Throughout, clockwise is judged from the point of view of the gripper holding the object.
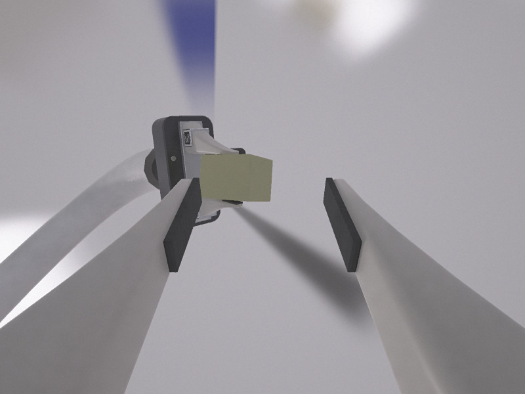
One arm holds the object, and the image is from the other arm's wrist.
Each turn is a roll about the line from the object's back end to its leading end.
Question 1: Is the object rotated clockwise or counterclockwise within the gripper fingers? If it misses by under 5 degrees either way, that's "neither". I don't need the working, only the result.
Counterclockwise
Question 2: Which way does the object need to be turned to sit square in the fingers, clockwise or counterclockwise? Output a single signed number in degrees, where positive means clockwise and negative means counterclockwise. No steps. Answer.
+13
